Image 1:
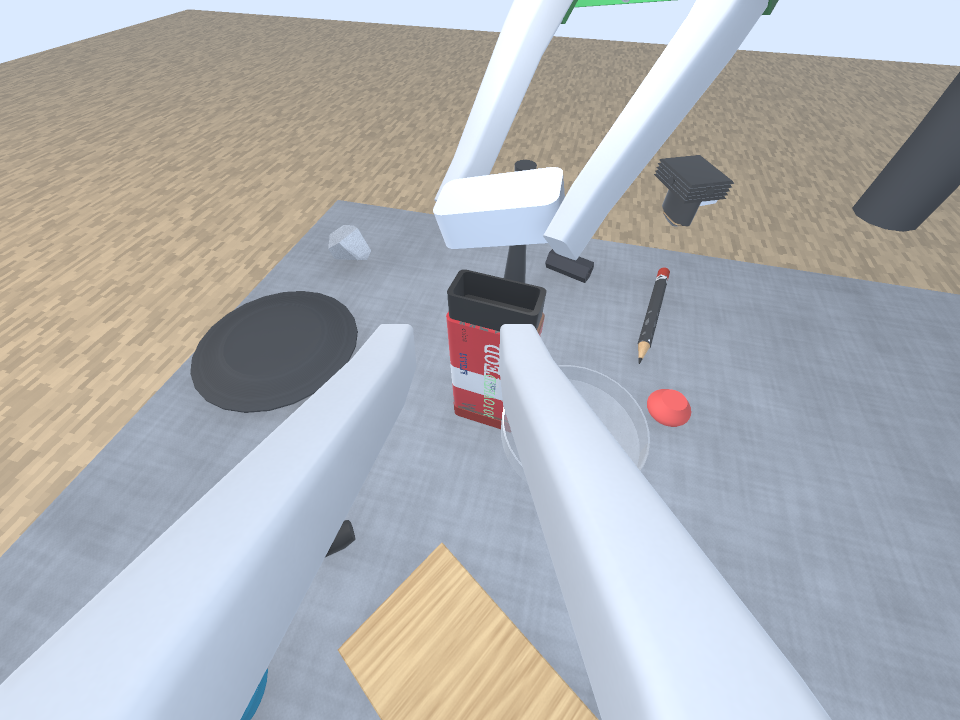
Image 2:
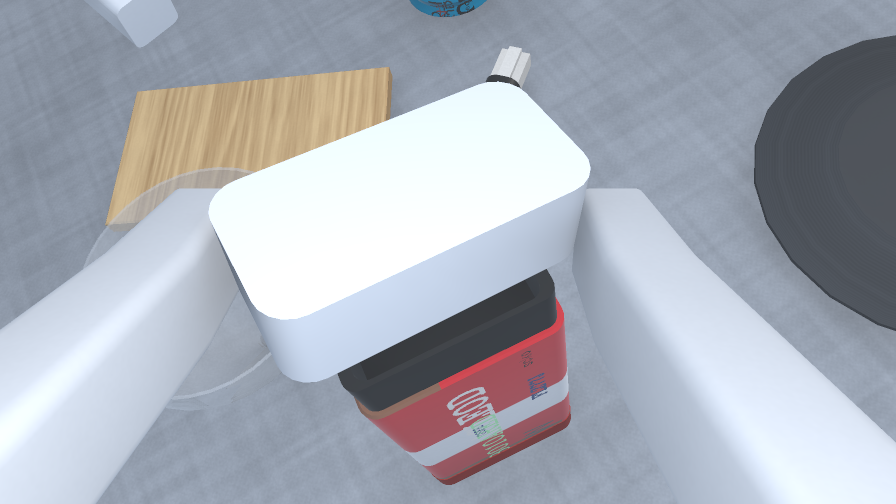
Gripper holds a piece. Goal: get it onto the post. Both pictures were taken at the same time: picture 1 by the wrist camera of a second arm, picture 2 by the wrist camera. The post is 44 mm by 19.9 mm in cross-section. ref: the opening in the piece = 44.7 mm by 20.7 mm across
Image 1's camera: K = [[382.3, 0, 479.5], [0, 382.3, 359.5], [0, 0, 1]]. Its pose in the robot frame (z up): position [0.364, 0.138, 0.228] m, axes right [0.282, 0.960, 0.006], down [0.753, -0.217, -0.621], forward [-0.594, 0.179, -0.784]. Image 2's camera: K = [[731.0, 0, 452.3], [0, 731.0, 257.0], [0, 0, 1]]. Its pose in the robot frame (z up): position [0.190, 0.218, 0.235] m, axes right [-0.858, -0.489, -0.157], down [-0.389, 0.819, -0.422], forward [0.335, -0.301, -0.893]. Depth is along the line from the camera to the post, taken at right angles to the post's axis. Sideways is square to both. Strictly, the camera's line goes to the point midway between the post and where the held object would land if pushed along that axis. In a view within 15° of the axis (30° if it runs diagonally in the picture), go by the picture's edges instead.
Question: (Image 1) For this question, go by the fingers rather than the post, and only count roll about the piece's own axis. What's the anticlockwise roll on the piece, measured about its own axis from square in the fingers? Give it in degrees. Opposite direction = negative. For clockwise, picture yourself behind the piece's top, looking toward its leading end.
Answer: 30
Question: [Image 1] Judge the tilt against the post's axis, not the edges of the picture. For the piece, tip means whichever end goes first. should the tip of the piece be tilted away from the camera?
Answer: no
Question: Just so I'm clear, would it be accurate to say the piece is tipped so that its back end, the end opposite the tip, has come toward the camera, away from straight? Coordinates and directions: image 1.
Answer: Yes
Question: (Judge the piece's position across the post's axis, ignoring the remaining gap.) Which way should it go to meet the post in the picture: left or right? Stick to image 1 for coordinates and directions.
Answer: Left
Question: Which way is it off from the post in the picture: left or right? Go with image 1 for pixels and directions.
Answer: Right
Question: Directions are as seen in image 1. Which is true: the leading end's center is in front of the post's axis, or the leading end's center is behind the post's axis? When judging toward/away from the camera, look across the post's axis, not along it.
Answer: behind
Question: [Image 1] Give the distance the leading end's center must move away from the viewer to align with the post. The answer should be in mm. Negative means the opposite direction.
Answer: -5.3
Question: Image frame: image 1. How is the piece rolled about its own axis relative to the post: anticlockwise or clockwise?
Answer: anticlockwise
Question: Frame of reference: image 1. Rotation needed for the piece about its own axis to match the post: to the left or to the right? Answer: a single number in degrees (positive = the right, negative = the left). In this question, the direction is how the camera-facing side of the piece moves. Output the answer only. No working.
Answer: -7
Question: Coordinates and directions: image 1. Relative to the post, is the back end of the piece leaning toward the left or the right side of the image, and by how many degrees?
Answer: Toward the left side, 14 degrees
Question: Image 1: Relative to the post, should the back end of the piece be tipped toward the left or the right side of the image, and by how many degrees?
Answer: Toward the right side, 14 degrees
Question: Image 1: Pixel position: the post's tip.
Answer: (496, 291)
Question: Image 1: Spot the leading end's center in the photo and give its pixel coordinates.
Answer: (504, 227)
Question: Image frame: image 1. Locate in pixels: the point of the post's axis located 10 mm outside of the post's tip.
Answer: (497, 274)
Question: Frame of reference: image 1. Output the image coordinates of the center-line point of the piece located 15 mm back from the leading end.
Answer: (497, 194)
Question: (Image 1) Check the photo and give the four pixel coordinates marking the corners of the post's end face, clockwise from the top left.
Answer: (460, 268), (547, 288), (537, 316), (445, 293)
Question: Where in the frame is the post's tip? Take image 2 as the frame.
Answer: (432, 300)
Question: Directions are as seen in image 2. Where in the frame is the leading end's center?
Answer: (409, 258)
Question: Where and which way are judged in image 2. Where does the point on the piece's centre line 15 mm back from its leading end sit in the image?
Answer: (404, 191)
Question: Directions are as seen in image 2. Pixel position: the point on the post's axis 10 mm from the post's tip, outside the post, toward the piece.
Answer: (422, 279)
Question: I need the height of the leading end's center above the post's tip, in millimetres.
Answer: 30.1 mm
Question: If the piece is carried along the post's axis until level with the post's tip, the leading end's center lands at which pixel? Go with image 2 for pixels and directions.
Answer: (443, 325)
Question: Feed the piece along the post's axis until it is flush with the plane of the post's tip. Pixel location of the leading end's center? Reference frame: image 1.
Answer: (501, 283)
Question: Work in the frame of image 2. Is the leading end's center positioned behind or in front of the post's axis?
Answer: in front
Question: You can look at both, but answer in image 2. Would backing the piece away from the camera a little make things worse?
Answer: No
